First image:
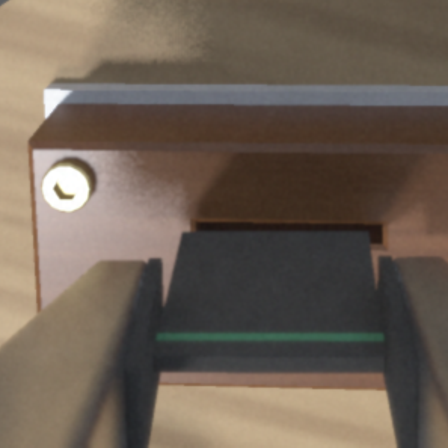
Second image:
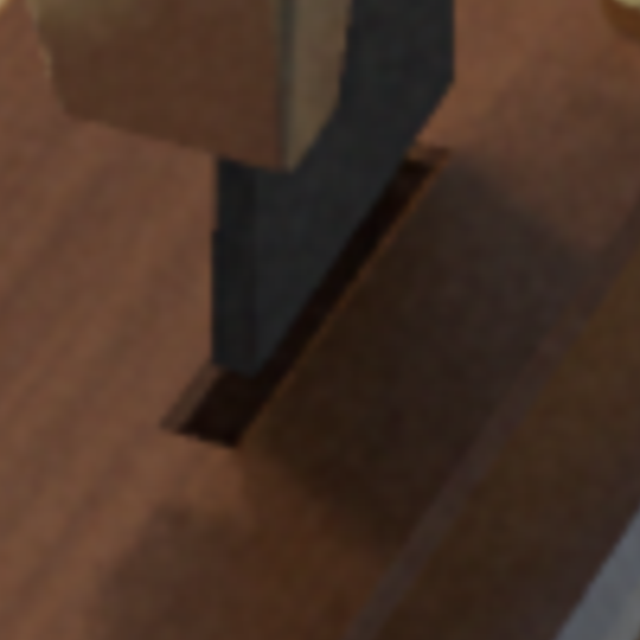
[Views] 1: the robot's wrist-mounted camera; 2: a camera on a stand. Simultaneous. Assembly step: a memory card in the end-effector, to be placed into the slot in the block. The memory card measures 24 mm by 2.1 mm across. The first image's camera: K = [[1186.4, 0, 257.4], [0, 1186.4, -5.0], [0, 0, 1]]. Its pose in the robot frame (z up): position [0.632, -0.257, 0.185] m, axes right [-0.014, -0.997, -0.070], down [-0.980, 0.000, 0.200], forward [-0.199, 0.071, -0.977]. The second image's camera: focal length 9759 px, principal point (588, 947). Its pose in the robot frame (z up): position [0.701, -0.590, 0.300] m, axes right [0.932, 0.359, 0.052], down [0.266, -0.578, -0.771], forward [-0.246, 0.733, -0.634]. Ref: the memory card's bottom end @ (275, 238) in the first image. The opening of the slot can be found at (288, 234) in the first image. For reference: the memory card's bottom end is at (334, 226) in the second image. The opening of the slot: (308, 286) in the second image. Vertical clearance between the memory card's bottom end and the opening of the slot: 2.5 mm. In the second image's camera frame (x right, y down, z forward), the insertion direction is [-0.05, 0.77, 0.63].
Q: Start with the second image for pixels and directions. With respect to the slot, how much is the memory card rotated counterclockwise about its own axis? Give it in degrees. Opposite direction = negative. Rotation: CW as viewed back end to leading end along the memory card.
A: 0
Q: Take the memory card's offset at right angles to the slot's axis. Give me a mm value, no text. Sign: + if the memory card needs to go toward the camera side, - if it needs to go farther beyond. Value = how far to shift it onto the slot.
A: 1.4
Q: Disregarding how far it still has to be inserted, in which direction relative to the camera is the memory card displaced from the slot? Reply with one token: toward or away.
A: away
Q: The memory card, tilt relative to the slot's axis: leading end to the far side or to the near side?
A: Far side
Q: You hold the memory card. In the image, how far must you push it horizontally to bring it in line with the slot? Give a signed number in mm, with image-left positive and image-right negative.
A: +1.1 mm
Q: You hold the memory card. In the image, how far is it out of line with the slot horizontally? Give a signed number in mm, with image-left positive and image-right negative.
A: -1.1 mm
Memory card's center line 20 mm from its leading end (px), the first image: (271, 310)
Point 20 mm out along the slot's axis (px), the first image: (280, 303)
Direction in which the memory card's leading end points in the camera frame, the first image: [0.03, -0.21, 0.98]
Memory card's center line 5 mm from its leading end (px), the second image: (335, 138)
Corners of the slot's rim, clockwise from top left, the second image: (380, 139), (436, 154), (232, 440), (174, 424)
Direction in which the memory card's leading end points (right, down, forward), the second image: [-0.03, 0.75, 0.66]
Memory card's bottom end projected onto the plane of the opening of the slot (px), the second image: (332, 270)
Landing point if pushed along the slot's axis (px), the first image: (276, 230)
